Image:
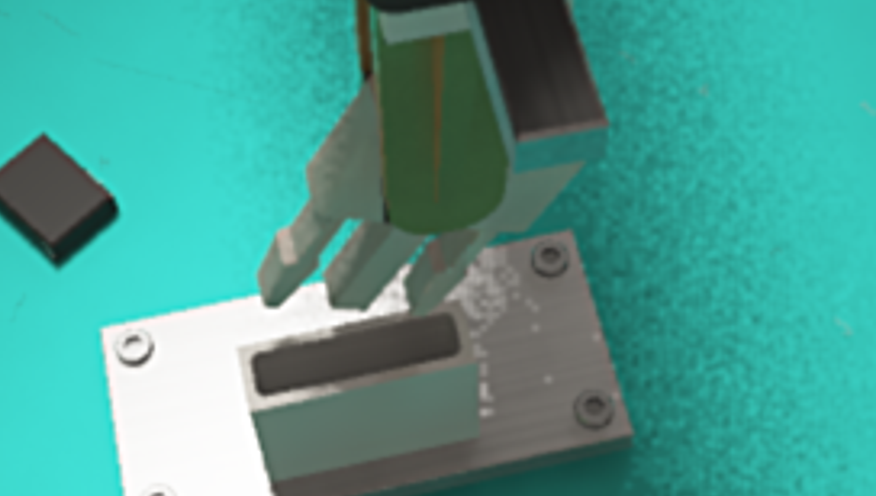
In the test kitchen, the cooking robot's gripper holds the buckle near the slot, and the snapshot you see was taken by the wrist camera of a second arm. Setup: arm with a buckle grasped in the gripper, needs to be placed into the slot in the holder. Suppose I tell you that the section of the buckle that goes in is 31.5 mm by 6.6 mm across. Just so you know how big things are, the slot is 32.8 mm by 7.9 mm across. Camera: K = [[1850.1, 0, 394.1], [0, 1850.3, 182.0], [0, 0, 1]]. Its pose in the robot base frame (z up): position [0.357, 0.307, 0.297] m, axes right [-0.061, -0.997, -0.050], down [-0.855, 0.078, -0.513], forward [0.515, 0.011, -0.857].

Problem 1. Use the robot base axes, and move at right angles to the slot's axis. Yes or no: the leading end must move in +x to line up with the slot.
No
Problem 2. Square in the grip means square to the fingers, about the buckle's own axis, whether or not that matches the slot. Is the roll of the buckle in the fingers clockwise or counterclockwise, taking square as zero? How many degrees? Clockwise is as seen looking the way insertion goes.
0 deg
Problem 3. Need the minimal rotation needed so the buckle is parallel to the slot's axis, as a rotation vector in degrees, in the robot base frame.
[-29, -5, 0]
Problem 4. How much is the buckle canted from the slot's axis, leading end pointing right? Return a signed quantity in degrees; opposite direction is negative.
-29
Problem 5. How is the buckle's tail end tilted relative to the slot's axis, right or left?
Right
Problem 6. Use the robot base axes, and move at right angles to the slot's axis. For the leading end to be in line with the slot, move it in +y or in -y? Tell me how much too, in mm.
-y, 1 mm
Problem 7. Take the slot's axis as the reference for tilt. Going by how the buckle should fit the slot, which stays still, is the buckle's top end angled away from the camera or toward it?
The top end is angled 3 degrees away from the camera.
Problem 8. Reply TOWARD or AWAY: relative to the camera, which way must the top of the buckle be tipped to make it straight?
TOWARD
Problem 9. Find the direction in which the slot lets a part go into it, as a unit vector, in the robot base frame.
[0.00, 0.00, -1.00]
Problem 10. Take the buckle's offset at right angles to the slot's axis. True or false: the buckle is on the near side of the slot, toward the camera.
False
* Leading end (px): (343, 294)
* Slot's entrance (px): (355, 354)
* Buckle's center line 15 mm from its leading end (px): (384, 241)
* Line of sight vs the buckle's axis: 41 deg
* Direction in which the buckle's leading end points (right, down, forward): [-0.43, 0.56, 0.70]
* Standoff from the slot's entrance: 9 mm
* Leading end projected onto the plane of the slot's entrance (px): (347, 319)
